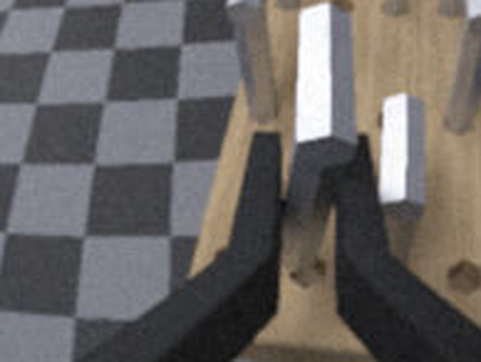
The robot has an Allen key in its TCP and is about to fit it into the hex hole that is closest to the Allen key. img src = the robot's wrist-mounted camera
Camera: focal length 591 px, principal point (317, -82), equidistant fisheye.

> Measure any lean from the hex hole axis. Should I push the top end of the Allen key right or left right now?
Left
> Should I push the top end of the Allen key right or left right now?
Left
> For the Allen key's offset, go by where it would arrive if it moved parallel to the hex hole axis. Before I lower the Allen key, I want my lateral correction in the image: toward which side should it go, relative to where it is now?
The right.
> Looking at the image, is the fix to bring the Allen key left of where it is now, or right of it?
The fix is to bring it right.
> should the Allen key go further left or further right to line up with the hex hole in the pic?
further right
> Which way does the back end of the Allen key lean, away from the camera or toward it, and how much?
Toward the camera, 5 degrees.
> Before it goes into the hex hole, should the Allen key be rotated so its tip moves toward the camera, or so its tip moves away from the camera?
It should be rotated so its tip moves toward the camera.
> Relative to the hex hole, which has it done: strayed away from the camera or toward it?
toward
